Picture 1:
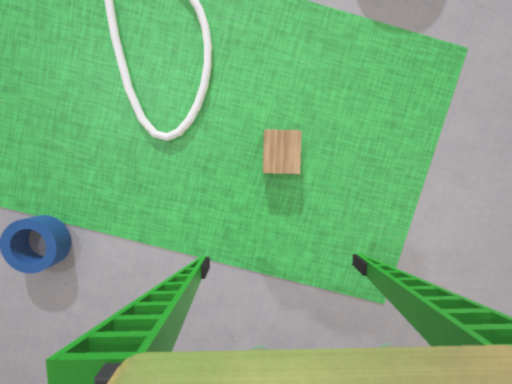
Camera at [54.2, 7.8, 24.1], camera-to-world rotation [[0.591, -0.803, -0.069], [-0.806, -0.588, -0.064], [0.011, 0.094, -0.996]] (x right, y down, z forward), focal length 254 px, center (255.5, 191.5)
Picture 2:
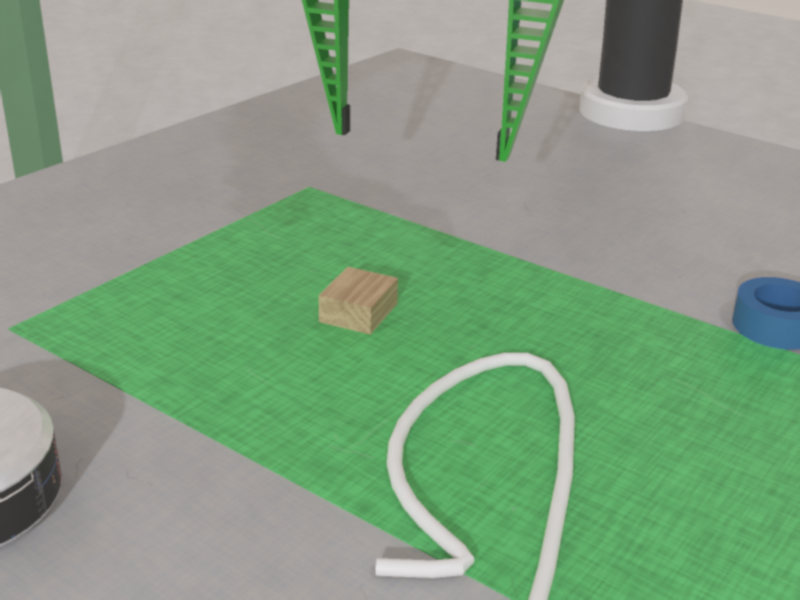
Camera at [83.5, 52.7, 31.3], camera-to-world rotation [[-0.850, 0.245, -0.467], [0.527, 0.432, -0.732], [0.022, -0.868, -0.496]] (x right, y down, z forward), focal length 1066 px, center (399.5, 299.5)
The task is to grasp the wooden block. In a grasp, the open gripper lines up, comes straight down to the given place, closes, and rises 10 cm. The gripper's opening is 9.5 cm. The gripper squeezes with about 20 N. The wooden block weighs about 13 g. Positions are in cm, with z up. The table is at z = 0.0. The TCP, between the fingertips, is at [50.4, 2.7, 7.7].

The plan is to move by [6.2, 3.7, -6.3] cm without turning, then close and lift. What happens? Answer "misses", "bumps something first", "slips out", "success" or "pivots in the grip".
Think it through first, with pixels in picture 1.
Open fingertips: [228, 157] and [335, 156]
Their height above the table: 1.4 cm
Way in: clear.
The fingers overlap it by 0.3 cm from their tips.
Width at the pads: 3.1 cm
Once gripped, the pads press on it head-on.
Weight: about 13 g
Center of mass: [281, 152], 0.4 cm horizontally from the middle of where it's gripped
The pads can hold that.
Answer: success

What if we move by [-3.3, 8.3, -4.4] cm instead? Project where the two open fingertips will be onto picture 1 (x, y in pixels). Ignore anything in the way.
[114, 216] and [229, 214]

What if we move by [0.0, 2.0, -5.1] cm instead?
[201, 227] and [311, 225]

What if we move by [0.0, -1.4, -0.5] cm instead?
[228, 271] and [365, 268]

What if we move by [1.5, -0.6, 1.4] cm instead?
[228, 256] and [383, 253]

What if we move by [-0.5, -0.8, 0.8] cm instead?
[213, 280] and [361, 277]

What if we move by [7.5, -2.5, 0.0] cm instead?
[307, 192] and [452, 190]

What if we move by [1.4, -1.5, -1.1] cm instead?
[241, 252] and [375, 250]
